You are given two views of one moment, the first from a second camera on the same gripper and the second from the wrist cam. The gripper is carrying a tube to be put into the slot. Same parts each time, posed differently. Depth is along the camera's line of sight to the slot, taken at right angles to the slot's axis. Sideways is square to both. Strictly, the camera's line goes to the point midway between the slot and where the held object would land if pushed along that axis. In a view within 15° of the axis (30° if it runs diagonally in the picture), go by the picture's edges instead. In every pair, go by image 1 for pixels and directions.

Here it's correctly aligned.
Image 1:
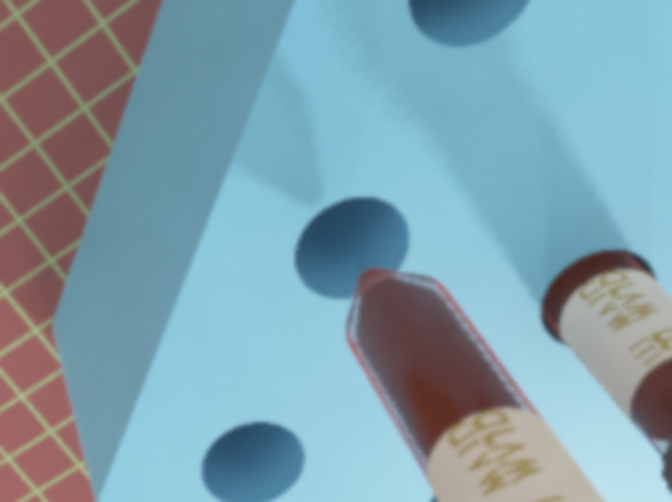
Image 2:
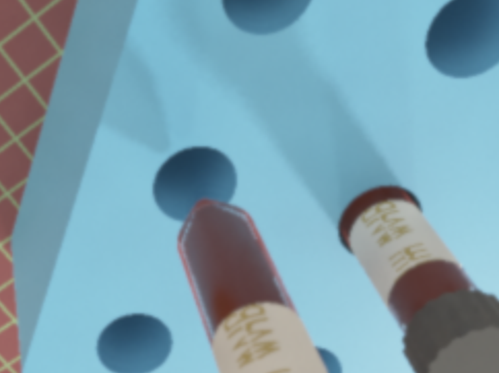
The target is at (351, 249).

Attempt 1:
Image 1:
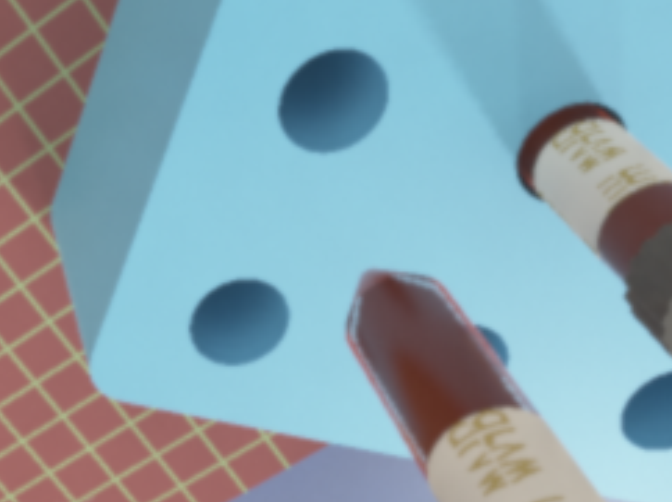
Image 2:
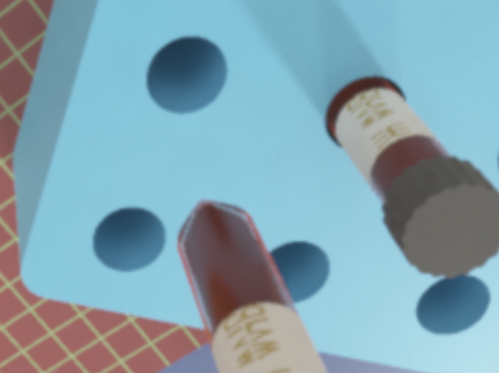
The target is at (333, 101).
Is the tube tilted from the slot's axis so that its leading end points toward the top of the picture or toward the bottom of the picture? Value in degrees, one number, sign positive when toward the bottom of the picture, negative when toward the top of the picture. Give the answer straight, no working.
0

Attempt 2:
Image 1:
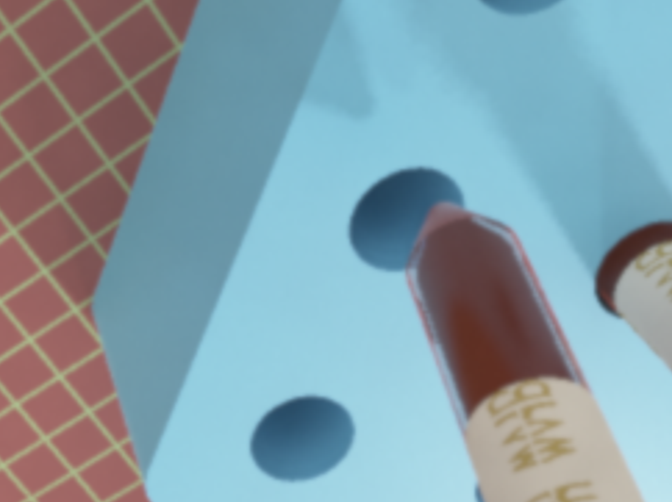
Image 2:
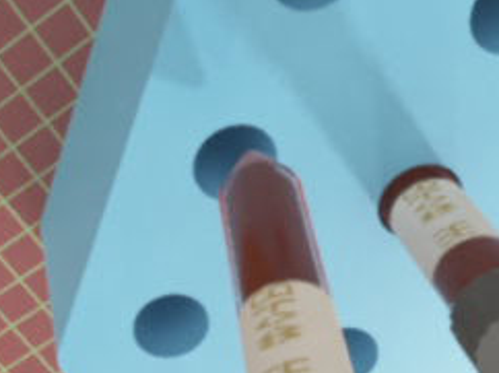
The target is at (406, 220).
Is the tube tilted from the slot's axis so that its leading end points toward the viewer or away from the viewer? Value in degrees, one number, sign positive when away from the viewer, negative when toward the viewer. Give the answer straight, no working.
-2
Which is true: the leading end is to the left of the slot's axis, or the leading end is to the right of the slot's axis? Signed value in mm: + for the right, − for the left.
4

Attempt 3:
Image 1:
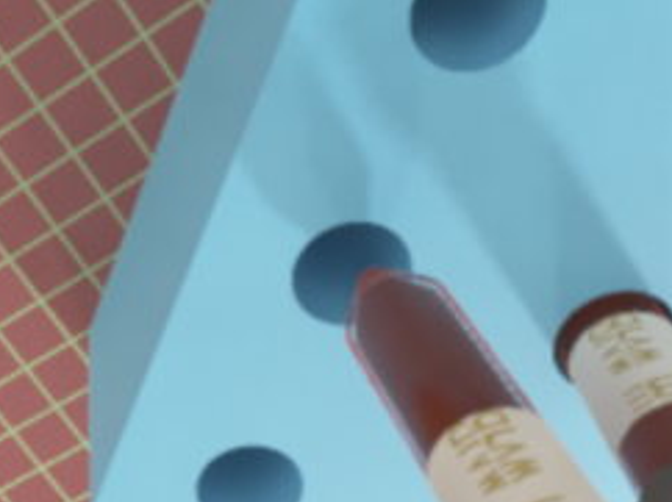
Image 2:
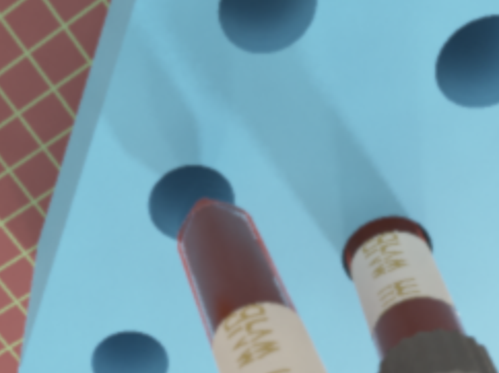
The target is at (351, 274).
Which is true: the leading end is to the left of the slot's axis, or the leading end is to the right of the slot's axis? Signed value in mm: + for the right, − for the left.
2

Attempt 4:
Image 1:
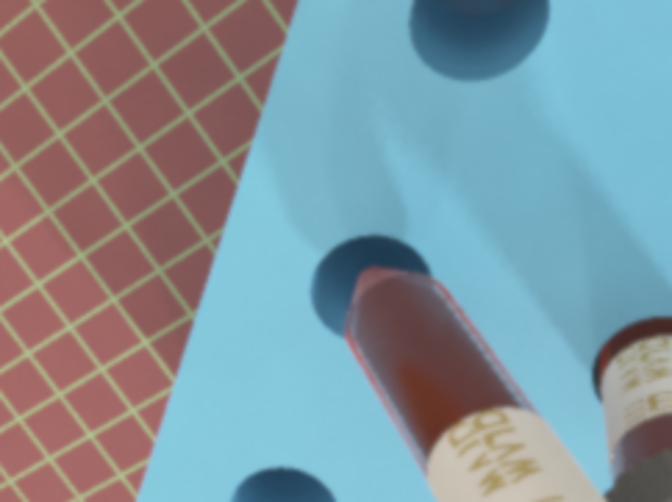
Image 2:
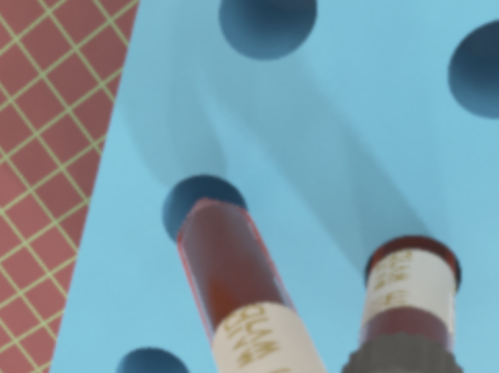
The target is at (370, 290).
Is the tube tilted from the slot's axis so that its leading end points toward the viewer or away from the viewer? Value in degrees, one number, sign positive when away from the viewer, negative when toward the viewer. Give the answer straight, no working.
-4
